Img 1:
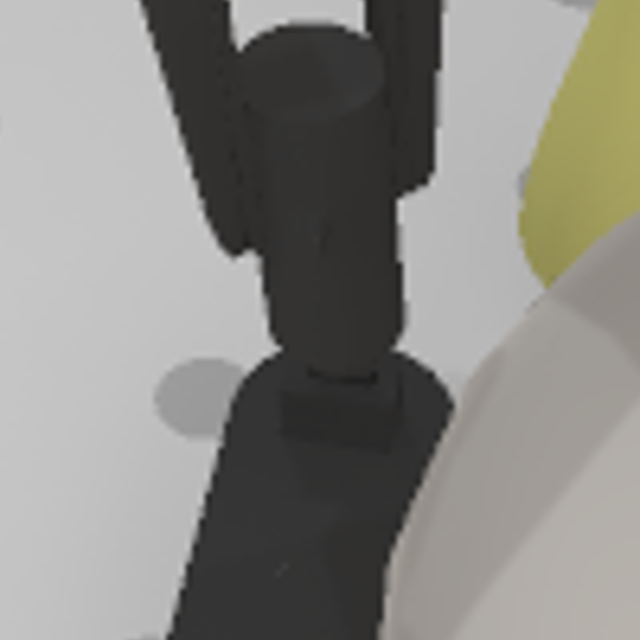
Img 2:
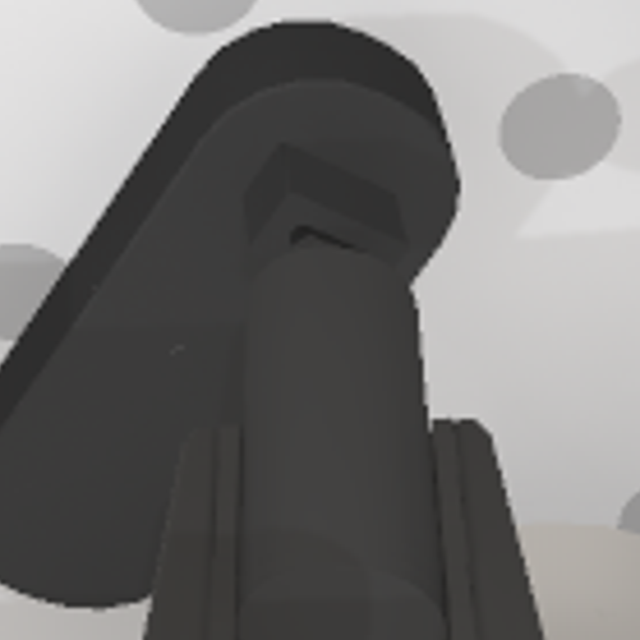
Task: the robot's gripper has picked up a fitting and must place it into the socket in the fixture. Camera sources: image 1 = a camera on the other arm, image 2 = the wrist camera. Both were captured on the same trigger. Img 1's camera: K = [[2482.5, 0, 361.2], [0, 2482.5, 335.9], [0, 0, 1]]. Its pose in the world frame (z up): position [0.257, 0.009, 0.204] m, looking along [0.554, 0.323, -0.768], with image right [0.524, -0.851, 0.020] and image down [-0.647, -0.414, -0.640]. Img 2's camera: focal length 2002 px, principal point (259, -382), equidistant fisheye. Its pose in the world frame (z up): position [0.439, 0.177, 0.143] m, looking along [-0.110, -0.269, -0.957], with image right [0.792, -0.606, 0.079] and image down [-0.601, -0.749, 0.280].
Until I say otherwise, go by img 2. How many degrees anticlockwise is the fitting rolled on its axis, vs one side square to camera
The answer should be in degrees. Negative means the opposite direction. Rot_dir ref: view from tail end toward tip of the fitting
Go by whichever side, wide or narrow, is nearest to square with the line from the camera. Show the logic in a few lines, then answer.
Across its tip, its midline runs from (302, 239) to (359, 264)
Square to the camera, that would run from (298, 253) to (363, 251)
So it's rolled about 30° clockwise
Answer: -30
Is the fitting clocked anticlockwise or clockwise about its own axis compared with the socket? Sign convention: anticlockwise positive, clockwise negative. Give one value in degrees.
3
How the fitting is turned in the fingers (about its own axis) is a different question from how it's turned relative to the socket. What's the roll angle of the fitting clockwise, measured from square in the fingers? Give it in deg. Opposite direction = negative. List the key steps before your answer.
Across its tip, its midline runs from (302, 239) to (359, 264)
Square in the fingers, that would run from (298, 253) to (363, 251)
So it's rolled about 30° clockwise
Answer: 30
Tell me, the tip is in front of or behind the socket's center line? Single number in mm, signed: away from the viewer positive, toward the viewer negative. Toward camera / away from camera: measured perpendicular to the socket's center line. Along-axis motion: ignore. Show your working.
Img 2: tip at (331, 252), socket at (329, 248)
Img 1: tip at (343, 371), socket at (342, 373)
Let g be the gap along the axis, d the offset away from img 2's camera, and s the offset to the right in img 2
s ≈ 0.1 mm
In img 2 it looks 0.3 mm out along the axis: 0.57 g + 0.82 d = 0.3
In img 1 it looks 0.2 mm out along the axis: 0.63 g - 0.66 d + 0.41 s = 0.2
Solving: g = 0.4 mm, d = 0.1 mm
Answer: 0.1
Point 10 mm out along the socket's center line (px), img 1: (343, 310)
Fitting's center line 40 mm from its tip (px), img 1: (311, 104)
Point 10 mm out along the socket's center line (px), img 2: (343, 319)
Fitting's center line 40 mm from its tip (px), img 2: (341, 587)
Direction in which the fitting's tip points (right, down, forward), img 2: [0.01, -0.28, 0.96]
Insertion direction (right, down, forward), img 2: [-0.08, -0.28, 0.96]
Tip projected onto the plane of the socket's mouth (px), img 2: (330, 249)
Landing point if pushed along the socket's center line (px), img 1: (343, 373)
